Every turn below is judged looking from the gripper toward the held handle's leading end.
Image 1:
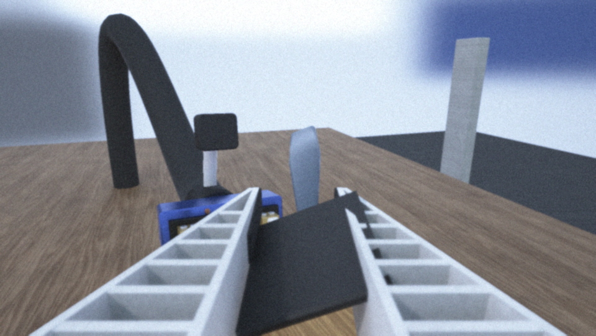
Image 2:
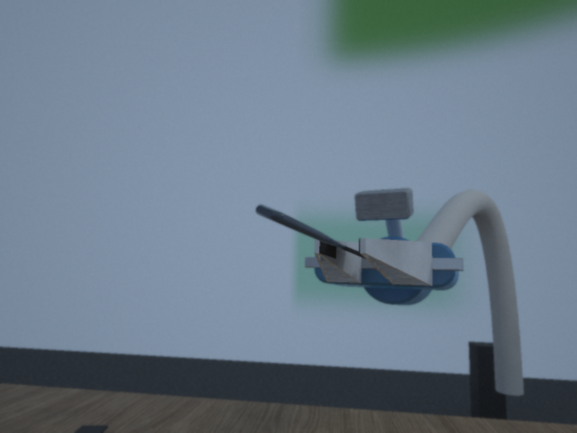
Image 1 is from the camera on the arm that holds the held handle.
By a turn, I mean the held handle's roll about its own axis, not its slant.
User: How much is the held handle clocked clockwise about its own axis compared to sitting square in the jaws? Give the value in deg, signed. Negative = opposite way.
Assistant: -22

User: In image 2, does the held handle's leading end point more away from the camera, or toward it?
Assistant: toward
